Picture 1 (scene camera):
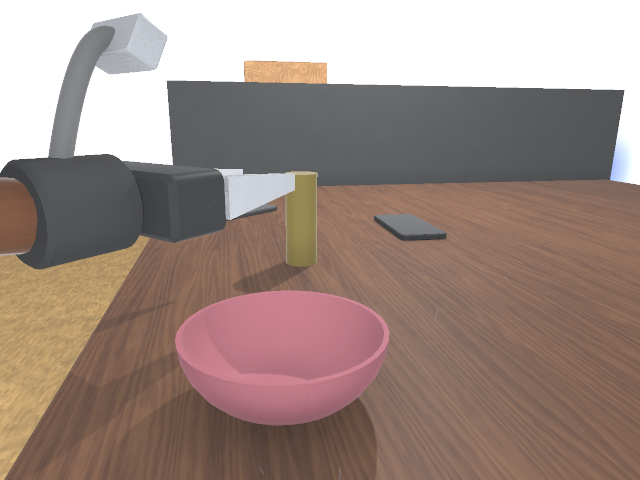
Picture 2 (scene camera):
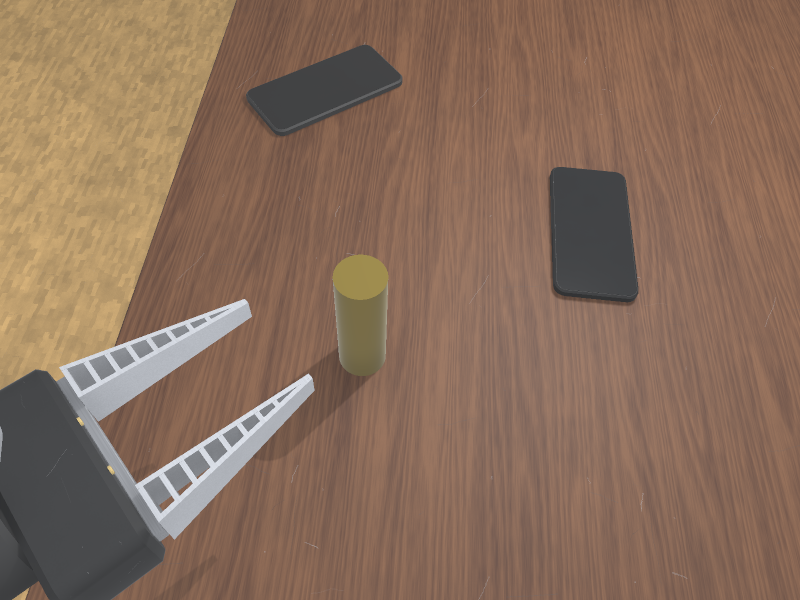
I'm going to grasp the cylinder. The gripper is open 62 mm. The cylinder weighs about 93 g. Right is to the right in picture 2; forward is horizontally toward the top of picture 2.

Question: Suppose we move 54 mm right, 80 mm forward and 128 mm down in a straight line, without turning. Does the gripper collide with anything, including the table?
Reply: Yes
